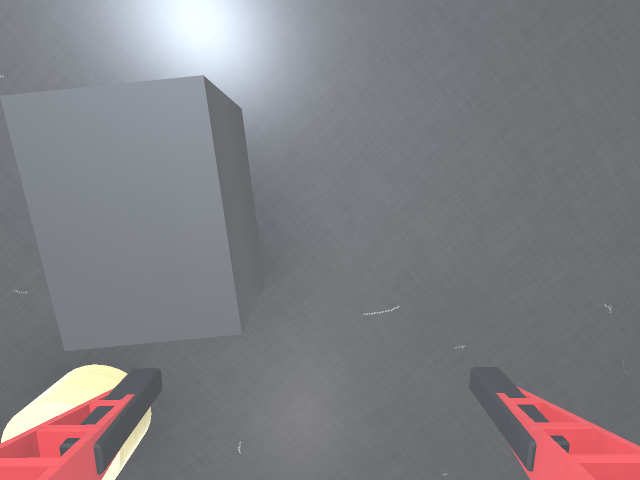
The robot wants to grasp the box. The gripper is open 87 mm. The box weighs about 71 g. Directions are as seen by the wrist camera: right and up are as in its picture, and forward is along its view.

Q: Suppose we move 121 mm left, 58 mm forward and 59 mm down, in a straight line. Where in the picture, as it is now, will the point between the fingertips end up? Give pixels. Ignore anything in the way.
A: [48, 459]

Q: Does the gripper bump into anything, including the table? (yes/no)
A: no

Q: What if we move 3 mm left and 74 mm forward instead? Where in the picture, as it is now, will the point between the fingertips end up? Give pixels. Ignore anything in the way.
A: [311, 319]

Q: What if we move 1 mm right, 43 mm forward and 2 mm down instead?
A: [319, 341]

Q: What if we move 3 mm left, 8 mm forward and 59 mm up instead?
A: [307, 176]

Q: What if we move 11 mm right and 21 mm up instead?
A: [353, 305]
